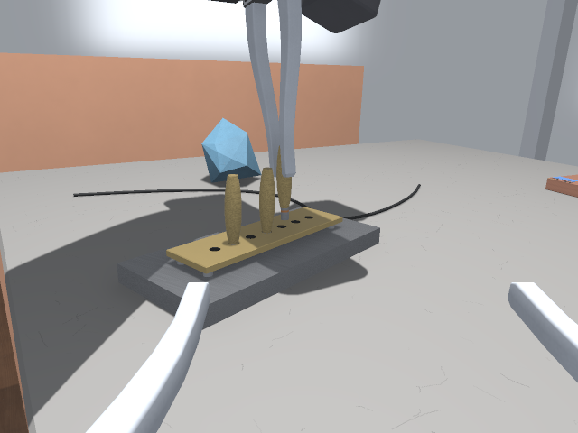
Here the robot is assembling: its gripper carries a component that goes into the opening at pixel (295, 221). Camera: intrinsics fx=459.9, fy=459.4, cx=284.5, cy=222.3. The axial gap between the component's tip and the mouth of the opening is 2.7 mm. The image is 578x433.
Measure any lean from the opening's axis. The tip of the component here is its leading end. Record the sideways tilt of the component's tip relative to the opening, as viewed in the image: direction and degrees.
Right, 2.6°
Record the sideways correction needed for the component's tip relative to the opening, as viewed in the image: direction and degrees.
Left, 2.6°
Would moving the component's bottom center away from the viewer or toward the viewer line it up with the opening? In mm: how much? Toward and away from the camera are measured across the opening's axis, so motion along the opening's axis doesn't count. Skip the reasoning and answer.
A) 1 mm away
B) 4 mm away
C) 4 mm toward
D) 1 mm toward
B
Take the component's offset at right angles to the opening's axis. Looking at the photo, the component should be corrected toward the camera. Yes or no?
No
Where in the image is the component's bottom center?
[284, 219]
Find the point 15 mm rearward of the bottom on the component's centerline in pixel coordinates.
[284, 196]
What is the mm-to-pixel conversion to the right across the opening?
1.6
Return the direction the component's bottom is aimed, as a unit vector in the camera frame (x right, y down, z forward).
[0.02, 0.97, 0.25]
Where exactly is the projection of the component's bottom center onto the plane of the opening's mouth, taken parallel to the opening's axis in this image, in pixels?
[284, 223]
